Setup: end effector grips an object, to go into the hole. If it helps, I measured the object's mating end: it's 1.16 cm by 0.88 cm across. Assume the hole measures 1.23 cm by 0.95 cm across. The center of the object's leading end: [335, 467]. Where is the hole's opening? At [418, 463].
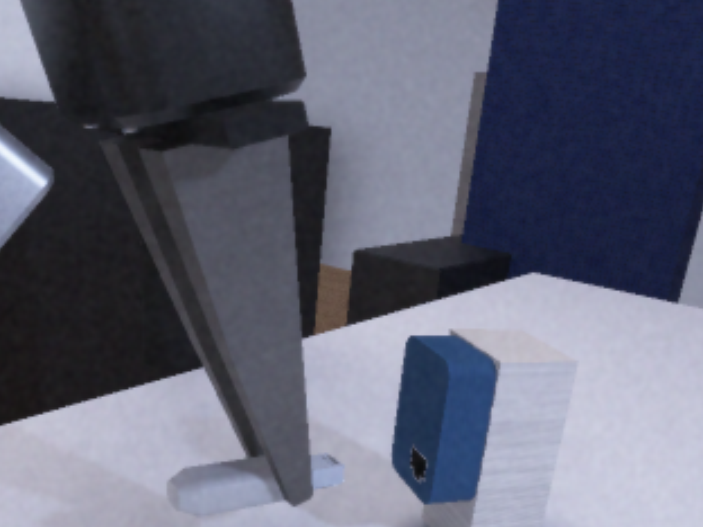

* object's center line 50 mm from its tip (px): [194, 491]
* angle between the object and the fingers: 73 deg
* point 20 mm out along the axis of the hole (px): [365, 466]
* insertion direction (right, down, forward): [0.92, -0.04, 0.38]
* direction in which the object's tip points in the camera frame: [0.82, -0.12, 0.56]
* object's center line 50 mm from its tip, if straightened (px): [185, 477]
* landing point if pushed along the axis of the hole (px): [417, 462]
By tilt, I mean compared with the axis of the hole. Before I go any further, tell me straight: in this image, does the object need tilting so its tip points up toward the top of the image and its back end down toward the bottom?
No
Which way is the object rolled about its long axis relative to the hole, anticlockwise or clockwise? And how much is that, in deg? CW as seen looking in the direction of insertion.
Can't tell exactly from this view: probably between 21 deg clockwise and 11 deg anticlockwise. I'd look again from closer, or from another side.
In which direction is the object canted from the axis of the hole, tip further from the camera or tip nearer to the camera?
further
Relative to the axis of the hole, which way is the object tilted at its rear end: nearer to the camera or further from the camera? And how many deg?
nearer, 11 deg
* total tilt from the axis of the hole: 12 deg
